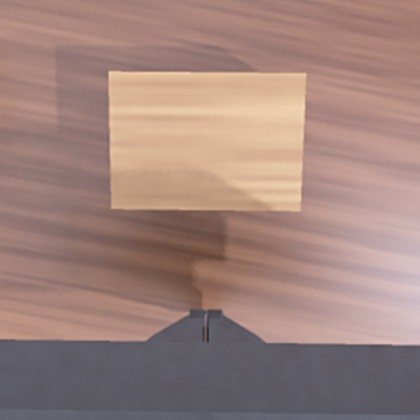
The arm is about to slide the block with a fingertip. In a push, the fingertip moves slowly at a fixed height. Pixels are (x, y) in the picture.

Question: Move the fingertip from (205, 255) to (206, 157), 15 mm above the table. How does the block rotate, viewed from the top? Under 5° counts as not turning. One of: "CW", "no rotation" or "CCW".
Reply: no rotation
